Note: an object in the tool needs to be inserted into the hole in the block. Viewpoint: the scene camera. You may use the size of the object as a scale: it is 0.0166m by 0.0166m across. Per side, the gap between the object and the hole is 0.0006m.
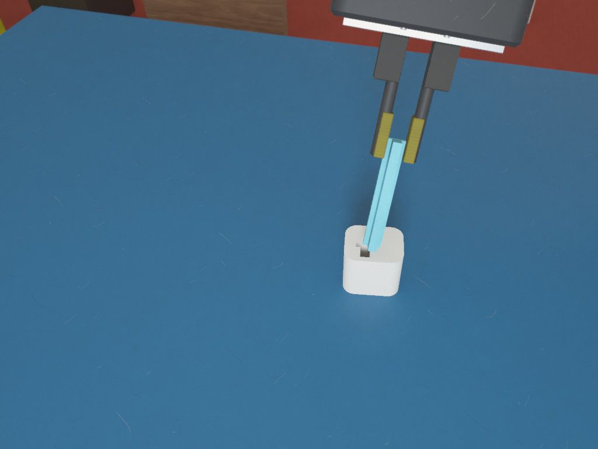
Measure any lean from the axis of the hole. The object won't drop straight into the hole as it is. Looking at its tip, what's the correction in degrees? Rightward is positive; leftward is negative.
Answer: +7°
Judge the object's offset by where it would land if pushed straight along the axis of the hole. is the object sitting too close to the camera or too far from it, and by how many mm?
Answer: too close to the camera, 4.4 mm
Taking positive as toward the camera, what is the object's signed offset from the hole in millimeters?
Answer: +4.4 mm
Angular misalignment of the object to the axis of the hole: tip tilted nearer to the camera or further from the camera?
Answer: nearer
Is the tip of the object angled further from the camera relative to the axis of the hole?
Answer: no
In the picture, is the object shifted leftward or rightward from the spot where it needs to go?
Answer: It's shifted rightward.
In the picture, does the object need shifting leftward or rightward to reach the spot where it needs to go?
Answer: It needs shifting leftward.
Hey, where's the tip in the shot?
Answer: (371, 247)
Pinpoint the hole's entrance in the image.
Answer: (365, 249)
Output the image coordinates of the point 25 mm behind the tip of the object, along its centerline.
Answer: (377, 223)
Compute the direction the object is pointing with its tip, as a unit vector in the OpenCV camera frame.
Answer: [-0.16, 0.92, 0.36]
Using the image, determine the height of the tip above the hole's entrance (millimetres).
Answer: 8.7
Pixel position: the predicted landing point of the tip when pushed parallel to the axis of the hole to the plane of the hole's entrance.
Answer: (371, 254)
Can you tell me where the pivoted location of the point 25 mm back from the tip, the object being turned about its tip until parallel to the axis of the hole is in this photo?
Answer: (373, 229)
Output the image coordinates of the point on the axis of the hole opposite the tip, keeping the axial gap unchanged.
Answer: (365, 243)
